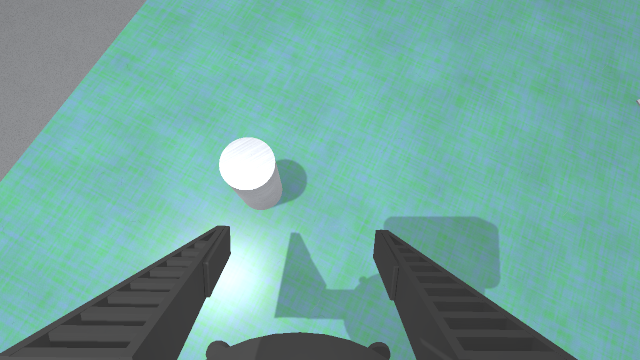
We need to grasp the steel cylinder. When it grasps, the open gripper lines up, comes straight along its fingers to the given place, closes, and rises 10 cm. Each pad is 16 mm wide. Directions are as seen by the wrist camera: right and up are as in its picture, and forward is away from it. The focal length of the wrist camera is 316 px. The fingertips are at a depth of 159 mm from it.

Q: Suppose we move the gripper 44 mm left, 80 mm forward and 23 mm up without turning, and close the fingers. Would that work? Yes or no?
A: Yes

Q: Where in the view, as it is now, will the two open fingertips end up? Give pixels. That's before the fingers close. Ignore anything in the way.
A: (202, 189) and (298, 192)

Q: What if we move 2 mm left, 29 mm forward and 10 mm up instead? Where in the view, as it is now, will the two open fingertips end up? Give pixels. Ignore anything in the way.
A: (241, 214) and (362, 217)

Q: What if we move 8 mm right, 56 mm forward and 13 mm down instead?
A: (265, 244) and (371, 246)
